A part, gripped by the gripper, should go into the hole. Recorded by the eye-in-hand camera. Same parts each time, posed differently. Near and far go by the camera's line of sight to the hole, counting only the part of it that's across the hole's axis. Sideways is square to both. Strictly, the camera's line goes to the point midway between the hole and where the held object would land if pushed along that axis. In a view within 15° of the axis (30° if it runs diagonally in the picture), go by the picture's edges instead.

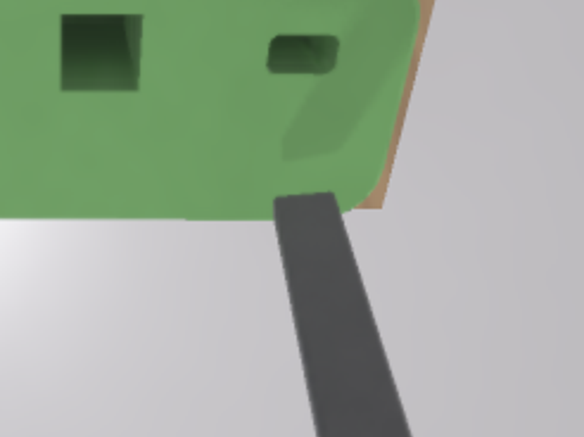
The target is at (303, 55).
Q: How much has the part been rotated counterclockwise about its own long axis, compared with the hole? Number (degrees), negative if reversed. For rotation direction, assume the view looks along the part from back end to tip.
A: 10
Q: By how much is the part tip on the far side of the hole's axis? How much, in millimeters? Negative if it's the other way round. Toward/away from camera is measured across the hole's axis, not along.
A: 18
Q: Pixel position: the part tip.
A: (303, 207)
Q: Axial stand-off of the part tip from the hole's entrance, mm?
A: 11 mm

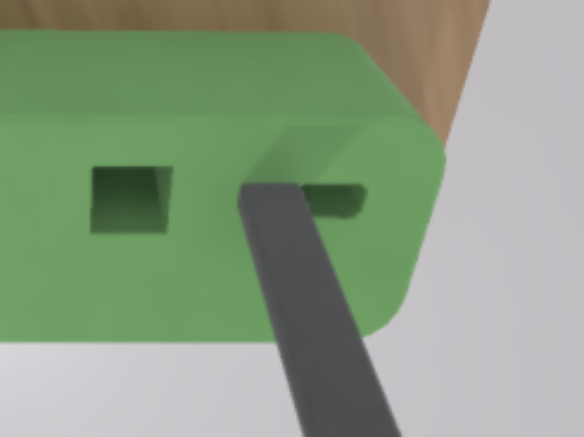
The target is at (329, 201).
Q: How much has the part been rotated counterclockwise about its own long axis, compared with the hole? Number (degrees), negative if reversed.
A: 0
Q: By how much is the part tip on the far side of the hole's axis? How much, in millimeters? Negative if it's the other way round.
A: -6
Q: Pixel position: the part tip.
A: (268, 196)
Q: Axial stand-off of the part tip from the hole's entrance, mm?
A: 0 mm

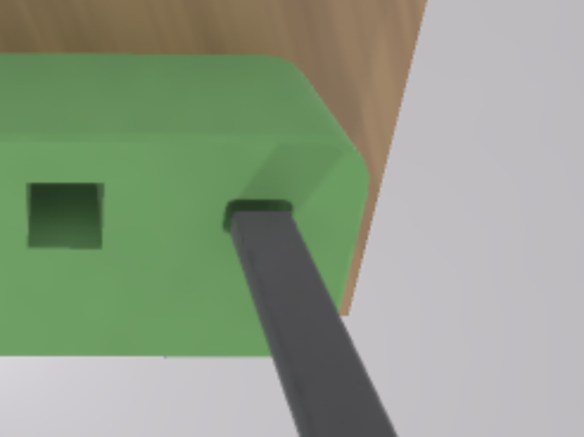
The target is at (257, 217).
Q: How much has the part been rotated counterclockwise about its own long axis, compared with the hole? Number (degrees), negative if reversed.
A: 0
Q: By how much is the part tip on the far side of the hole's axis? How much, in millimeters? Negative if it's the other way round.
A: 0
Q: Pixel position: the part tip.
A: (260, 224)
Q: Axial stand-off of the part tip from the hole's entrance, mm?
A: 2 mm
